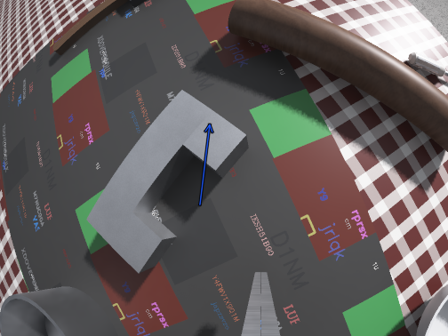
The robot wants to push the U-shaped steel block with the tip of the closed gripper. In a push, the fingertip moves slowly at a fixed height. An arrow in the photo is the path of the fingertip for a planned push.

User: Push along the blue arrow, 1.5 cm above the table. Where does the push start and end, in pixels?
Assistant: From (199, 205) to (209, 124)

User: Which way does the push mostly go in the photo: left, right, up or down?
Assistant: up

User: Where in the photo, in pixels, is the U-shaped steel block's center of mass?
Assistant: (159, 177)

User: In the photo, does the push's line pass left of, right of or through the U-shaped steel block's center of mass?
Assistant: Right of it

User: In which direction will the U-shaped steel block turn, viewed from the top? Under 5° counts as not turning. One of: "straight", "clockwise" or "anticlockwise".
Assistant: anticlockwise
